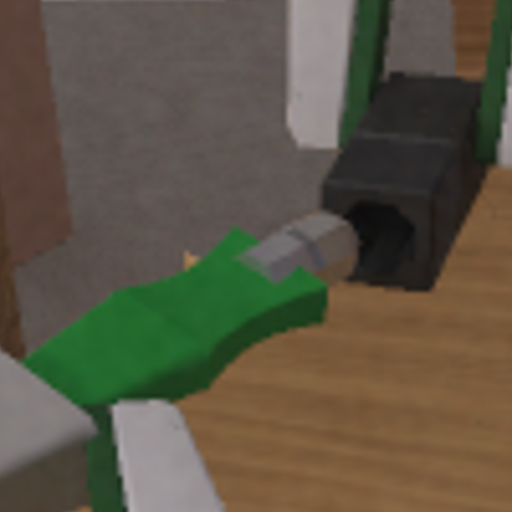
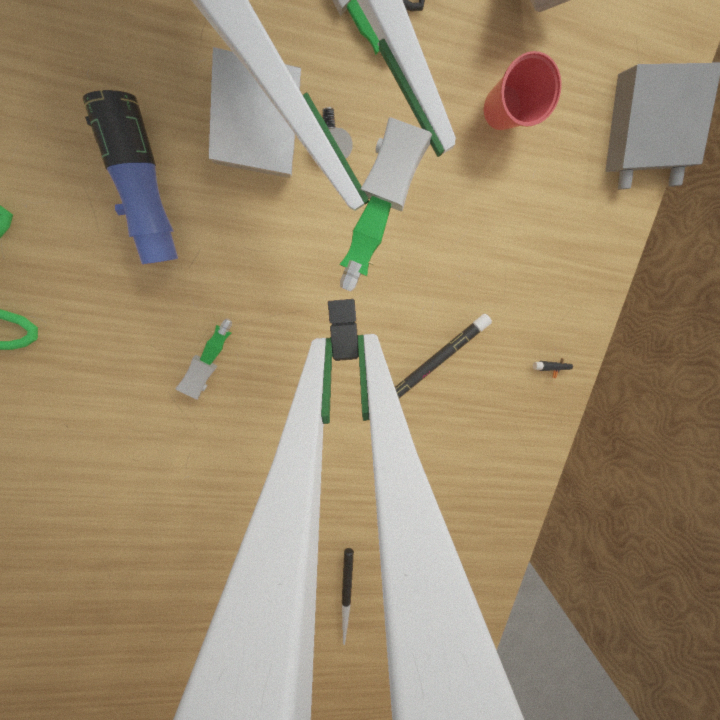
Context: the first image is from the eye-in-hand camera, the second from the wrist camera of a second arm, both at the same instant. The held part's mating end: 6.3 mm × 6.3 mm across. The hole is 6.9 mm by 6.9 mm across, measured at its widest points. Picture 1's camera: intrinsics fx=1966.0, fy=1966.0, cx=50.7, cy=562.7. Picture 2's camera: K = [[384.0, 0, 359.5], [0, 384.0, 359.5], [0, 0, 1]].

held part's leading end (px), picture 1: (341, 239)
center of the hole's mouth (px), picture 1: (375, 238)
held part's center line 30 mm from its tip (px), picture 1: (87, 380)
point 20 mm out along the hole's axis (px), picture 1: (312, 355)
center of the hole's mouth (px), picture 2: (341, 299)
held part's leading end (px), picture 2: (345, 289)
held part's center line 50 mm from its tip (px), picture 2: (395, 165)
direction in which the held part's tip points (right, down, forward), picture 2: [-0.38, 0.91, 0.12]
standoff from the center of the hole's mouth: 4 mm
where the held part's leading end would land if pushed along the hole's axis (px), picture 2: (346, 299)
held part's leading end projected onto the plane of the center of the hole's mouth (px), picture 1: (353, 218)
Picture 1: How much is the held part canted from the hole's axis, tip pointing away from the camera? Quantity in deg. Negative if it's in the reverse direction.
-13
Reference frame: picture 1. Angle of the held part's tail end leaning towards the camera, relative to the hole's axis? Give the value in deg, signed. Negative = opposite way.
-13
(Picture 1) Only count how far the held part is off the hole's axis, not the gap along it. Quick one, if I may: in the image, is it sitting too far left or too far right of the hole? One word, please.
left
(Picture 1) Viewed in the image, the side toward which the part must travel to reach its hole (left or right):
Right
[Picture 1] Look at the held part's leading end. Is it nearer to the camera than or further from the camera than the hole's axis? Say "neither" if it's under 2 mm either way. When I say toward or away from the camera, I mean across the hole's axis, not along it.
neither
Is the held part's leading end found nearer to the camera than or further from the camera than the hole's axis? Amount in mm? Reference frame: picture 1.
nearer, 1 mm
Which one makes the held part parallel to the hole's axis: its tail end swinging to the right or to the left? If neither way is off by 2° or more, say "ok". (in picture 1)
right
